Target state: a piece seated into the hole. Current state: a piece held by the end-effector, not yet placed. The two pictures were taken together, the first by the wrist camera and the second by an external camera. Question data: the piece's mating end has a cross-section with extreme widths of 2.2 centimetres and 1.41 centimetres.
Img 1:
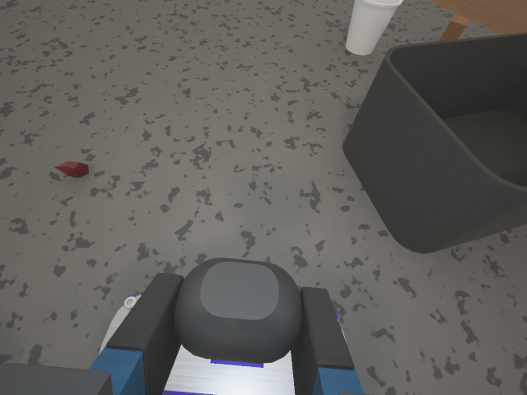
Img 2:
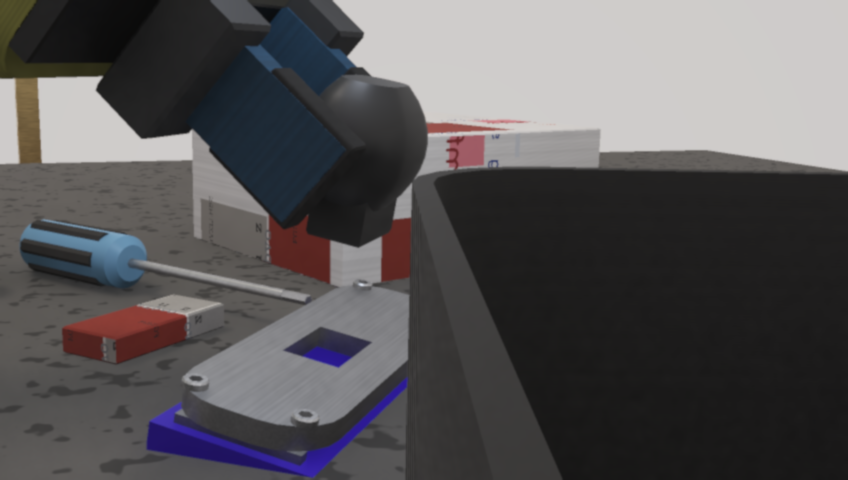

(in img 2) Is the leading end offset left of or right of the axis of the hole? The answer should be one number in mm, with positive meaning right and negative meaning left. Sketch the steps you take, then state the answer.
Leading end at (349, 233), hole at (329, 346)
Gap along the axis ≈ 30.0 mm
Pushed straight in, it lands at (329, 345)
Its miss has a component of 0.3 px right
Scale that way ≈ 3.93 px/mm
Offset = 0.3 / 3.93 = 0.1 mm
=> 0.1
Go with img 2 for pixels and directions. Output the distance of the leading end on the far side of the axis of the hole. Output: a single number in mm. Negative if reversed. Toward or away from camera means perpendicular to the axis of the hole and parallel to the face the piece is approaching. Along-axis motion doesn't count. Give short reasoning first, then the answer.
Leading end at (349, 233), hole at (329, 346)
Gap along the axis ≈ 30.0 mm
Pushed straight in, it lands at (329, 345)
Its miss has a component of 0.3 px away from the camera
Scale that way ≈ 1.4 px/mm
Offset = 0.3 / 1.4 = 0.2 mm
=> 0.2
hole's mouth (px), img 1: (239, 345)
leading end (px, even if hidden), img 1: (238, 328)
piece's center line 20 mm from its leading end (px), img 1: (239, 311)
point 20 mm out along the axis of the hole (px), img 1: (239, 335)
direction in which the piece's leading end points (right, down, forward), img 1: [-0.08, 0.65, 0.75]
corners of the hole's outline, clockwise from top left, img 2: (282, 350), (320, 326), (372, 342), (338, 367)
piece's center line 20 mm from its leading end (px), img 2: (363, 154)
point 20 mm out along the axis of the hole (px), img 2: (342, 271)
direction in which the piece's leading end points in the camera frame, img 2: [-0.18, 0.95, 0.25]
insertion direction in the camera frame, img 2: [-0.19, 0.95, 0.24]
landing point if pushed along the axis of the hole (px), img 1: (238, 345)
